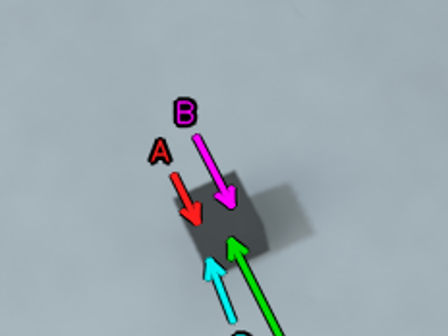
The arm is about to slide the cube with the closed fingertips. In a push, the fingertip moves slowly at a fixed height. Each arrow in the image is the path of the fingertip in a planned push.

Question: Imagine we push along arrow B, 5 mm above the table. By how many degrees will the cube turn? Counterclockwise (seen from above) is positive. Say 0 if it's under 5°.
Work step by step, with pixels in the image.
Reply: The push goes from (196, 137) to (231, 205).
In the image, it goes mostly down.
The center of mass is at (222, 225). Projected to the push's height, it's at (224, 232).
The push's line passes right of the center of mass.
Pushing down, right of the center of mass, turns it clockwise.
Answer: -47
